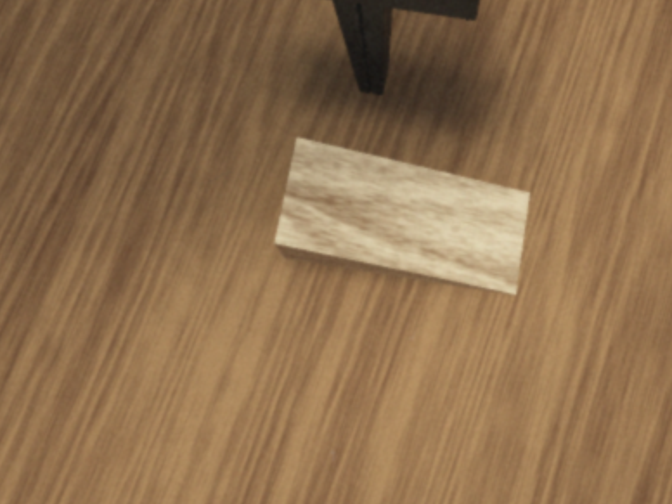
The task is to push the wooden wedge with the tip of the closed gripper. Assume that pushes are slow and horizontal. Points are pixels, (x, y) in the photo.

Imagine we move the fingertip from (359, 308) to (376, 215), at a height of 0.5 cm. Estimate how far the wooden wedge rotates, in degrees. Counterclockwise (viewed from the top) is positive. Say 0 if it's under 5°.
0
